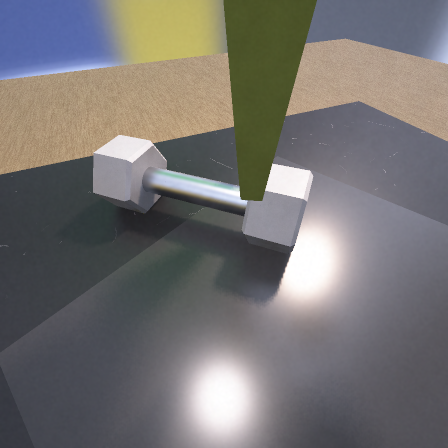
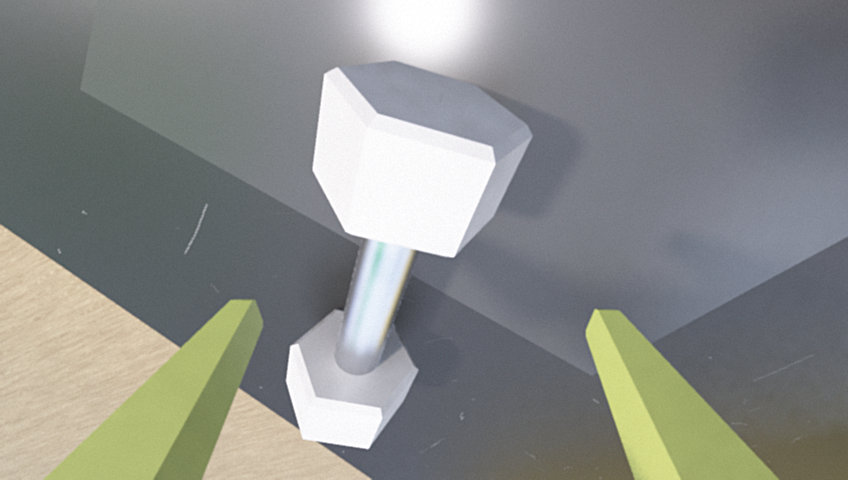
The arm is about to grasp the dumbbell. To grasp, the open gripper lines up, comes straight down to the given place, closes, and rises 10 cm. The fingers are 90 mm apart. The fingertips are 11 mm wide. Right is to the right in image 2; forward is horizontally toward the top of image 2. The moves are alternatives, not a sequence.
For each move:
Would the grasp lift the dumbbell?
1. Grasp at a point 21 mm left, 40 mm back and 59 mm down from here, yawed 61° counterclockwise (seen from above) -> No.
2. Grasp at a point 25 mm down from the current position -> No.
